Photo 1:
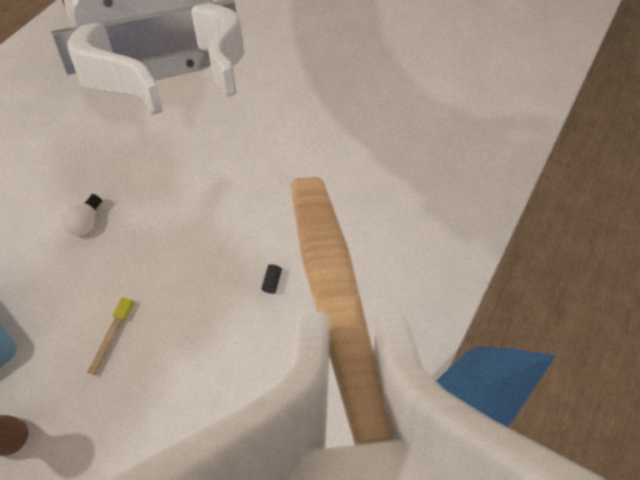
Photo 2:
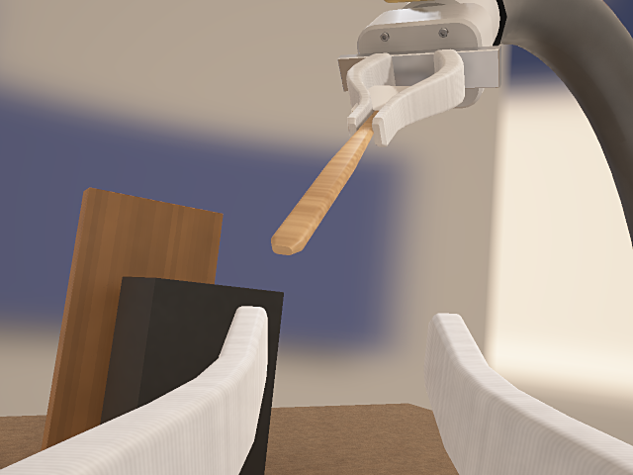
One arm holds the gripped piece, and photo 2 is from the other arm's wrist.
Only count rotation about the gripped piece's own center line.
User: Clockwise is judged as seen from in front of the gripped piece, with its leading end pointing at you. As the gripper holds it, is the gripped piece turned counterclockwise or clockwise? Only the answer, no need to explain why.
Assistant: Clockwise
